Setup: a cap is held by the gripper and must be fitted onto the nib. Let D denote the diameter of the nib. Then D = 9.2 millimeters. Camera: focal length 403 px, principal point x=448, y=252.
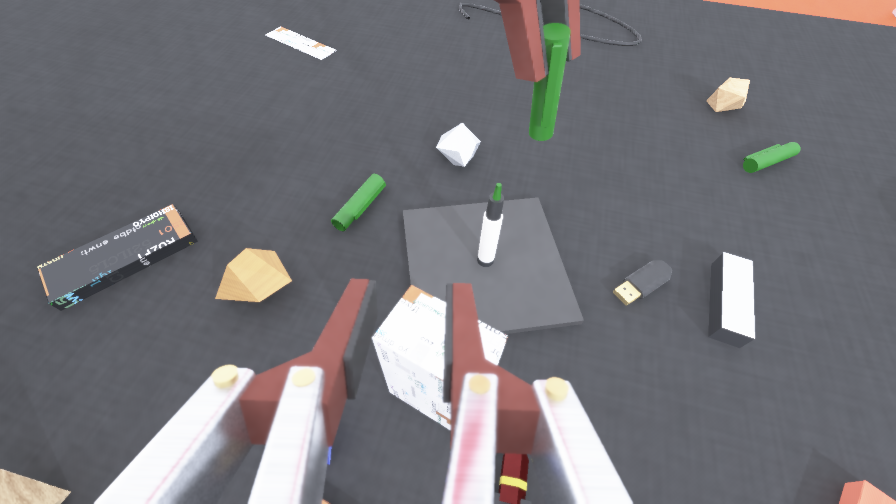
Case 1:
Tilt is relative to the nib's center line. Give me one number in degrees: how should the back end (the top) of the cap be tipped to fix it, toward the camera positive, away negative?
-4.2°
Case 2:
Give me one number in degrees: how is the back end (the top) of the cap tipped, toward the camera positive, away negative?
+4.2°
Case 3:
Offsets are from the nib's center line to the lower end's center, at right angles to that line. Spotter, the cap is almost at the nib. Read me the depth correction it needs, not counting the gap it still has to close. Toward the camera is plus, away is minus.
+18.0 mm
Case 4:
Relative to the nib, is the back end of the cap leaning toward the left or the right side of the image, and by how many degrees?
Toward the left side, 5.4 degrees
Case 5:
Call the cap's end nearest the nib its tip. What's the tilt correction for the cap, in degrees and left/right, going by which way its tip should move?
5.4° left
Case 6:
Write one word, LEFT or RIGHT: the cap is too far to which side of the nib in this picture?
RIGHT
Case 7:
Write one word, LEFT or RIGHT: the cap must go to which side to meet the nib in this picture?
LEFT
